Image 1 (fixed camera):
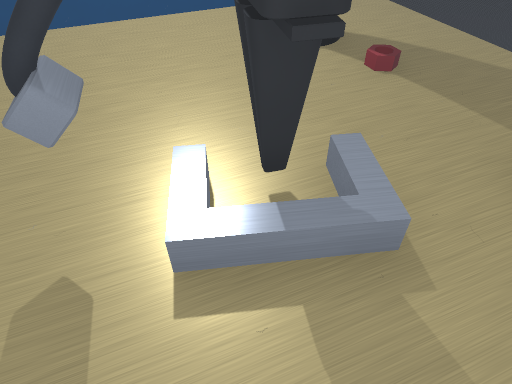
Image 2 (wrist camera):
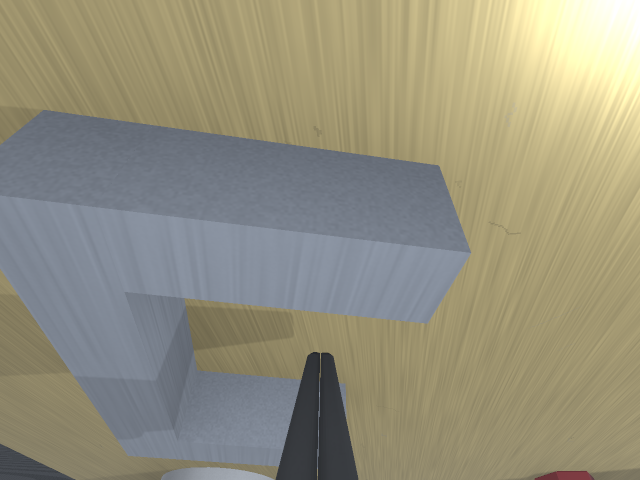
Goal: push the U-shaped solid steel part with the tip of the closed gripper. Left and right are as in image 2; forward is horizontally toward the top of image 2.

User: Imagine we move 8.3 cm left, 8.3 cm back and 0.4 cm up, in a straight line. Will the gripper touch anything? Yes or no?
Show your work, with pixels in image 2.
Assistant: Path of the gripper's tip: (320, 362) to (143, 453)
Height above the table: 1.4 cm to 1.8 cm
After 4.3 cm, a finger hits the U-shaped solid steel part at (226, 445).
Answer: Yes
